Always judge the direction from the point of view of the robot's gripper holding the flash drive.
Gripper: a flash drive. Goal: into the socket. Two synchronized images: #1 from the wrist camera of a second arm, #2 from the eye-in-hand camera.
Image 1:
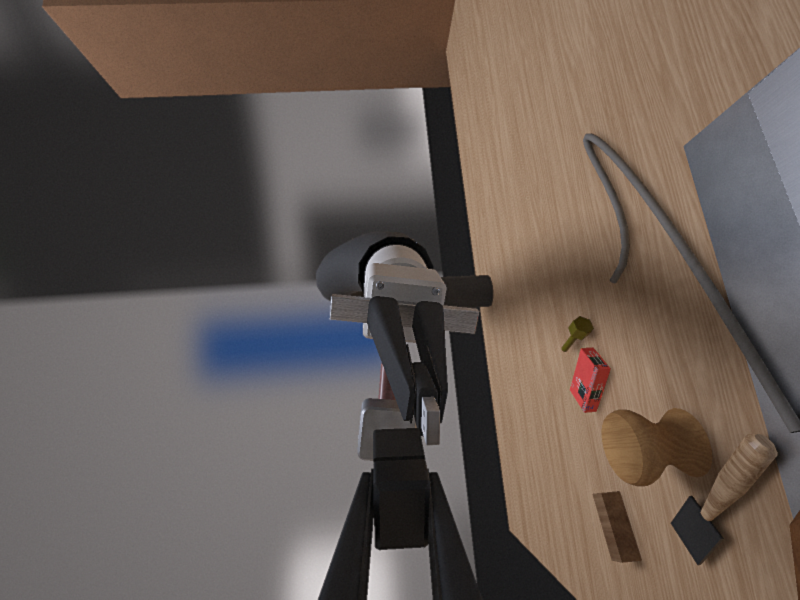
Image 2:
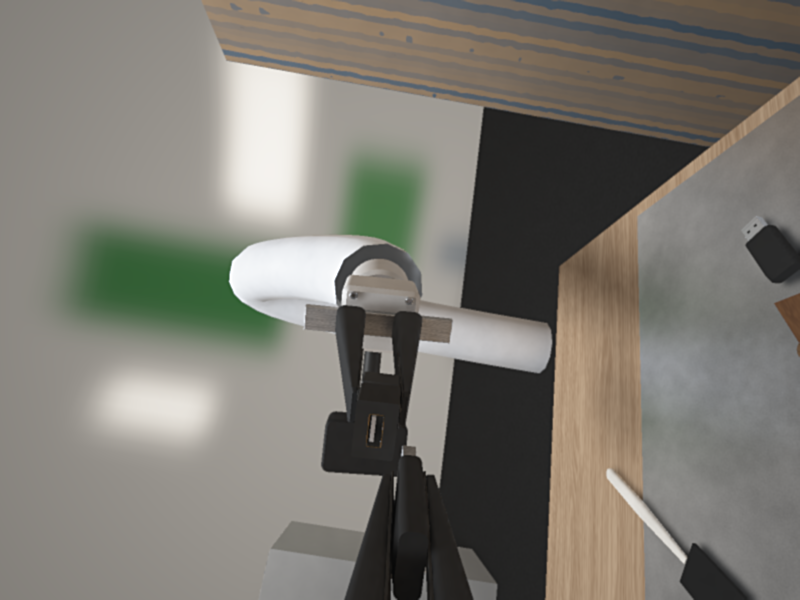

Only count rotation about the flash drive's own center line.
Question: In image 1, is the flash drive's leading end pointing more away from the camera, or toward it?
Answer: Toward

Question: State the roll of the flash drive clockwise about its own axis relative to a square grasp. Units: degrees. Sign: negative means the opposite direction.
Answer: 6.9
